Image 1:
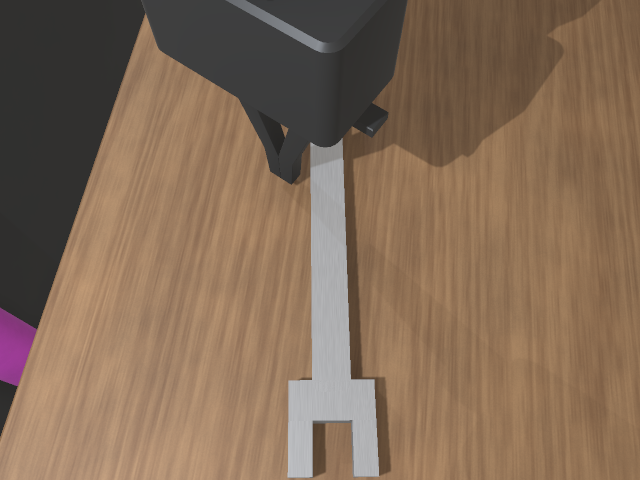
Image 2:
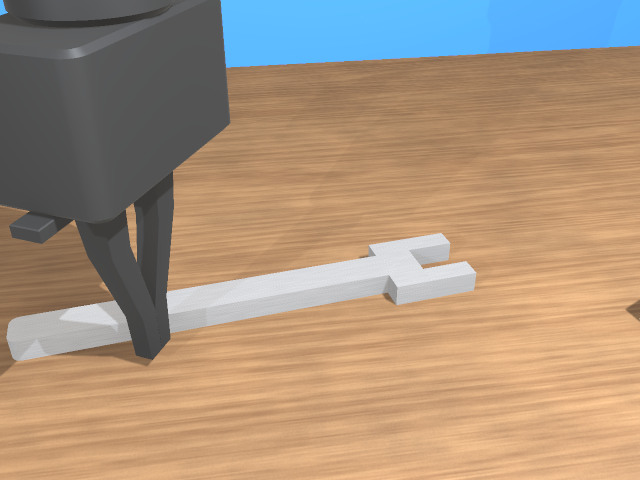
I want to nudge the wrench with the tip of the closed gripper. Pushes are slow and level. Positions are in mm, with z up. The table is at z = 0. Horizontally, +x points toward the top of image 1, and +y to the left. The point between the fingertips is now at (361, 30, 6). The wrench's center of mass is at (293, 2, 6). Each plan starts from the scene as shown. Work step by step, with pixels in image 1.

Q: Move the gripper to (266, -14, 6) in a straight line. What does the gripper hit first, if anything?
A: Path of the gripper's tip: (285, 172) to (355, 312)
Height above the table: 6 mm to 6 mm
After 15 mm, a finger hits the wrench at (310, 188).
Answer: The wrench

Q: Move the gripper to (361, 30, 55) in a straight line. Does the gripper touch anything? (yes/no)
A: Path of the gripper's tip: (285, 172) to (281, 128)
Height above the table: 6 mm to 55 mm
Nothing is in the way.
Answer: no

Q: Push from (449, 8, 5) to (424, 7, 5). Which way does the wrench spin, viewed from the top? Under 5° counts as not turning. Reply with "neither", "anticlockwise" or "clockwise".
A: Center of mass: (328, 269)
Path: (318, 67) to (320, 95)
The line of the push goes through the center of mass.
That leaves almost no lever to turn it.
Answer: neither
